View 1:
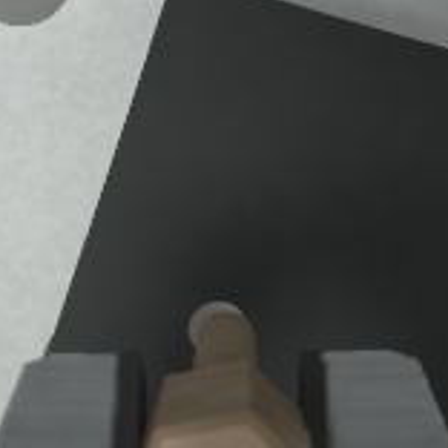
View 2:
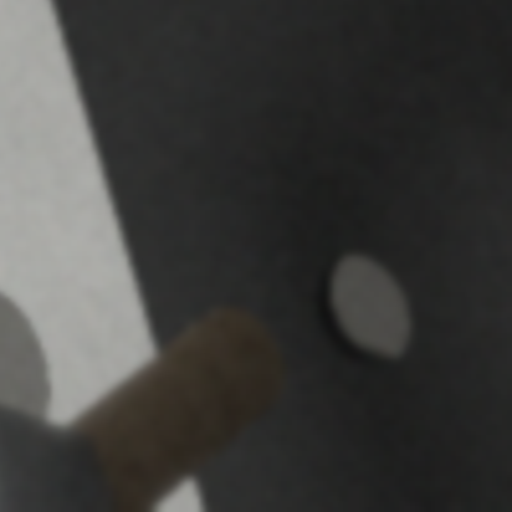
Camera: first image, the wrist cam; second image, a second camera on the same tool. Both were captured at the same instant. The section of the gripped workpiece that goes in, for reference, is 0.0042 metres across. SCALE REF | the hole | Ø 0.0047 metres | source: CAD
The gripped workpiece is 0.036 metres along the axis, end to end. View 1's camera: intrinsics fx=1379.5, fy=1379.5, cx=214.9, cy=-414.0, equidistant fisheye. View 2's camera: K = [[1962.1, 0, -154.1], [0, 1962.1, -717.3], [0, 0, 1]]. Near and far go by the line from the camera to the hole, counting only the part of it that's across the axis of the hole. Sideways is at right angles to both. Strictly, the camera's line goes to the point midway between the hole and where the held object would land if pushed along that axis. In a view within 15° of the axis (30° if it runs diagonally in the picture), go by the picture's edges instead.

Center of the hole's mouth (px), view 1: (218, 330)
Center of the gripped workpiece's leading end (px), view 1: (226, 337)
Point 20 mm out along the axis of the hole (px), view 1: (235, 360)
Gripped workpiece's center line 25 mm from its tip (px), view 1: (222, 435)
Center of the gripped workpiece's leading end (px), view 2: (240, 358)
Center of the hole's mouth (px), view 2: (361, 311)
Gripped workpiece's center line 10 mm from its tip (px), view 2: (113, 463)
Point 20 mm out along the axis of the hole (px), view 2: (117, 436)
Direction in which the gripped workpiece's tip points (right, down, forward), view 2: [0.65, 0.01, 0.76]
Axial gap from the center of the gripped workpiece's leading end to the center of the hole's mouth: 10.3 mm
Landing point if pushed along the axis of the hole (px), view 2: (355, 300)
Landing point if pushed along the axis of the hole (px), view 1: (218, 324)
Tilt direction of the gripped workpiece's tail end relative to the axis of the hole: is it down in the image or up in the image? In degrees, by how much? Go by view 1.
Down, 7°
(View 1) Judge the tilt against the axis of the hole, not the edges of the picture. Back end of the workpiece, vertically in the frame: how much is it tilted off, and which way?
7°, down
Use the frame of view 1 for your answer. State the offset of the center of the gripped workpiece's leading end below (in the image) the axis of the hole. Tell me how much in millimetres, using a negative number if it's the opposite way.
-0.5
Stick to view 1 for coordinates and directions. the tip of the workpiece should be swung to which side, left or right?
left
